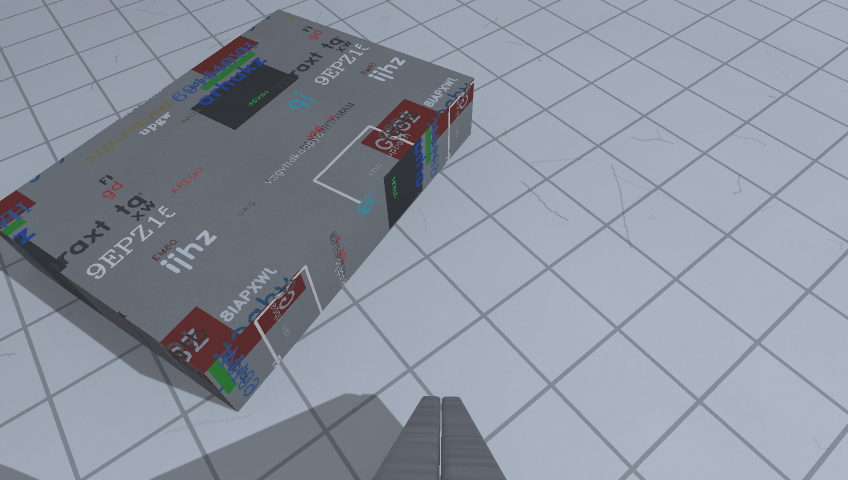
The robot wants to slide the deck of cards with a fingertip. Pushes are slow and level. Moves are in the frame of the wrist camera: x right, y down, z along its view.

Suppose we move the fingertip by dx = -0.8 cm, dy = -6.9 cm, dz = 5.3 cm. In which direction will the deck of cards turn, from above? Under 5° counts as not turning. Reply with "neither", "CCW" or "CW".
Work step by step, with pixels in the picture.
The push goes from [440, 425] to [407, 115].
In the picture, it goes mostly up.
The center of mass is at [262, 168].
The push's line passes right of the center of mass.
Pushing up, right of the center of mass, turns it counterclockwise.
Answer: CCW

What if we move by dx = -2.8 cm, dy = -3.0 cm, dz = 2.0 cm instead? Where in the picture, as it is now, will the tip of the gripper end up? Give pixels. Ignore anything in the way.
[311, 258]

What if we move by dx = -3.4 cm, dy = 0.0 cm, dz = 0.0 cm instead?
[256, 425]
